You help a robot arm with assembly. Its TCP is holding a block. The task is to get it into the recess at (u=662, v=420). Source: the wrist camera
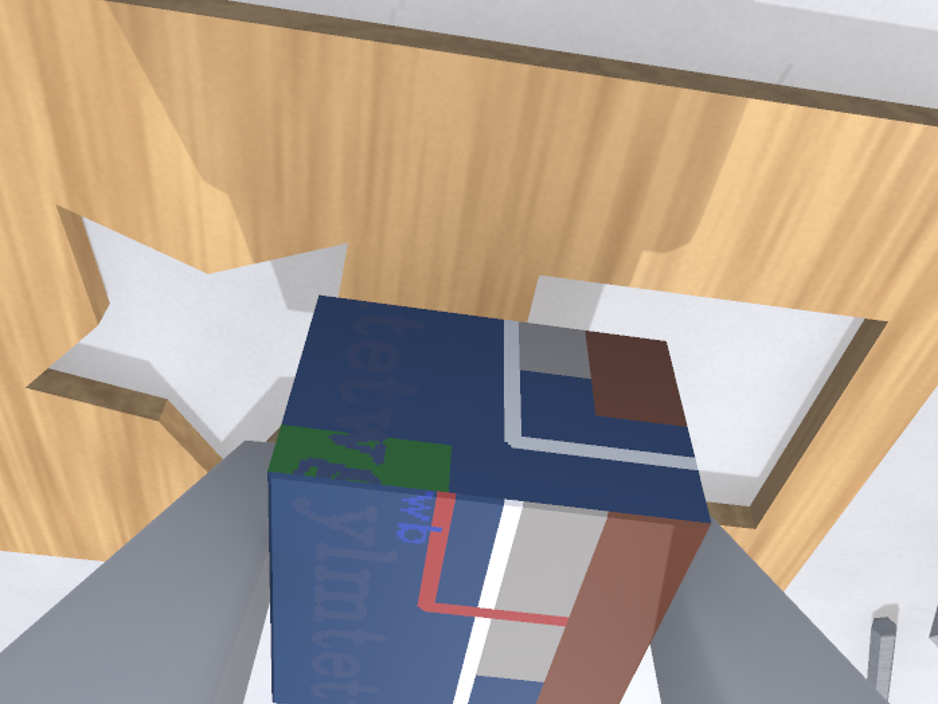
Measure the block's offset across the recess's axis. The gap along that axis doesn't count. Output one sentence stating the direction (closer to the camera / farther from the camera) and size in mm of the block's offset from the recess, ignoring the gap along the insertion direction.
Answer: The block is 12.3 mm closer to the camera.

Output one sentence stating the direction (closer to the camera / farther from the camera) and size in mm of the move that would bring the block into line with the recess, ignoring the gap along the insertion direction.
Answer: Move it 12.3 mm farther from the camera.

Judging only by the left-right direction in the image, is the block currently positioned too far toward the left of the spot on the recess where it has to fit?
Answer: Yes

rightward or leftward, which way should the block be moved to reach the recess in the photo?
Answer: rightward

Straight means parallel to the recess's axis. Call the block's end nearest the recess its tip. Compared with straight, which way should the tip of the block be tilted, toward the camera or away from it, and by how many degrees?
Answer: Toward the camera, 4°

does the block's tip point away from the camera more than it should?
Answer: yes

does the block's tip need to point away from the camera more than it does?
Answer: no
